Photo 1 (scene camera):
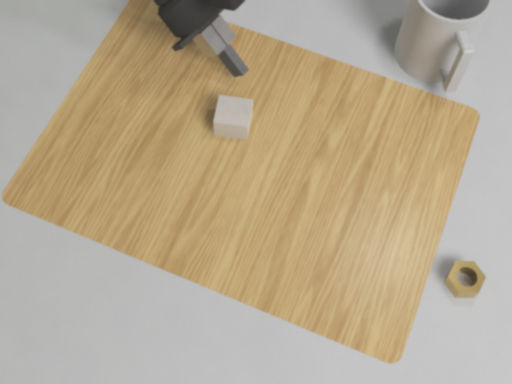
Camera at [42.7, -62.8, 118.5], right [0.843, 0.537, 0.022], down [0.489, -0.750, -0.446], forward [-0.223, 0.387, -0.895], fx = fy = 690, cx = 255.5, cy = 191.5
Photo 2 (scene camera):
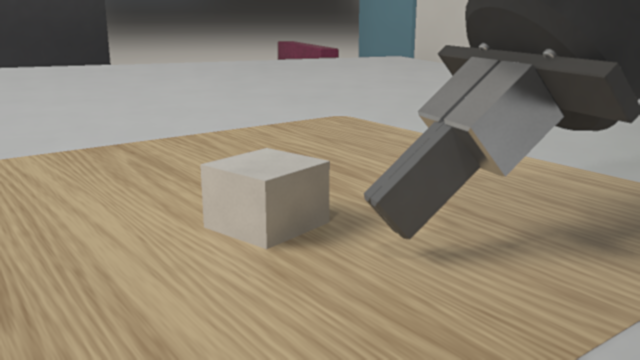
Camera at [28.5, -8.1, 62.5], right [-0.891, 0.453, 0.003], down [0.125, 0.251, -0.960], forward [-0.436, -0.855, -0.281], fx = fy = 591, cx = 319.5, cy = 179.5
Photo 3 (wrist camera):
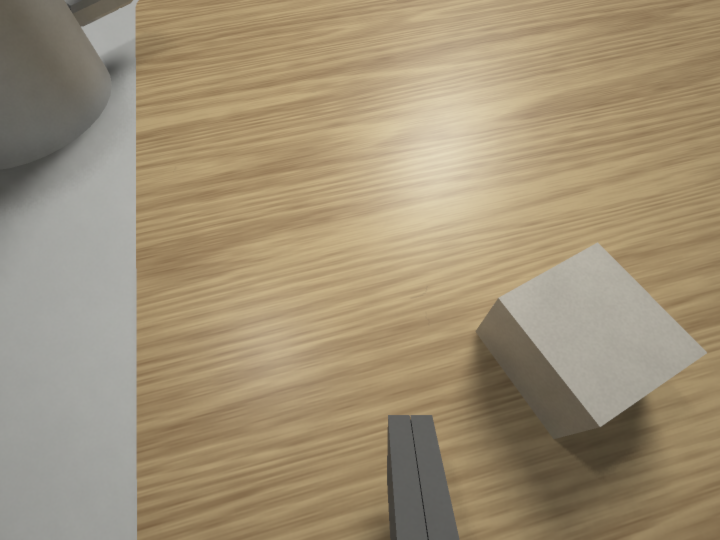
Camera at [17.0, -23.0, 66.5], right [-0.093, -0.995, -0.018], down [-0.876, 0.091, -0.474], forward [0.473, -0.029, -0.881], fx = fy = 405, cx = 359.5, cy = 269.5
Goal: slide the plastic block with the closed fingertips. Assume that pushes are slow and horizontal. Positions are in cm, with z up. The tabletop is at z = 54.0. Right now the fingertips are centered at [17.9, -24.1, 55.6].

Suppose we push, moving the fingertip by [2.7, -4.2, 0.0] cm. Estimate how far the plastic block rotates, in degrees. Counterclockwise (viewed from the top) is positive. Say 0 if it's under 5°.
-28
